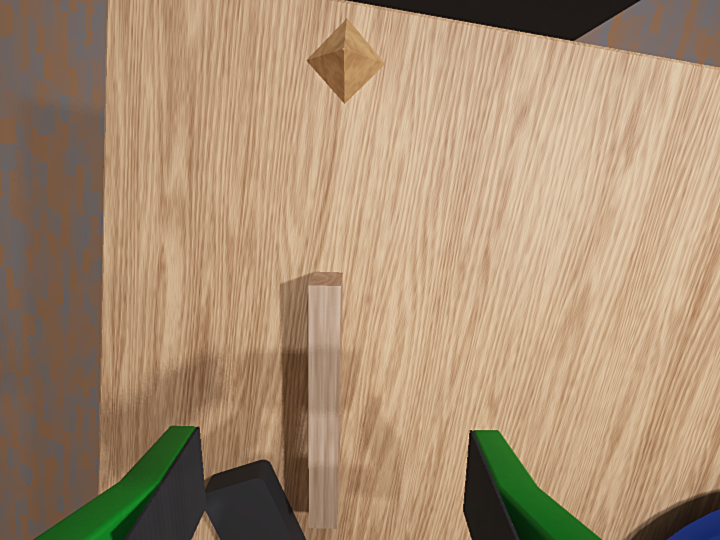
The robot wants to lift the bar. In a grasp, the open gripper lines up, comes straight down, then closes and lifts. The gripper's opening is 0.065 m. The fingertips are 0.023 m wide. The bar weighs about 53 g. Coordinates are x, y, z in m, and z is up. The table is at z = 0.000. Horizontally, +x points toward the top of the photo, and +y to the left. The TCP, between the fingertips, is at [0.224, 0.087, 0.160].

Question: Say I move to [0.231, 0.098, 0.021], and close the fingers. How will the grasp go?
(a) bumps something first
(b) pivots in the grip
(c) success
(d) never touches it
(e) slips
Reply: c

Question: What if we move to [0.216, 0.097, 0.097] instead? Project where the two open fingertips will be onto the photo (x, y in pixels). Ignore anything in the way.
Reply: [240, 375] and [402, 377]
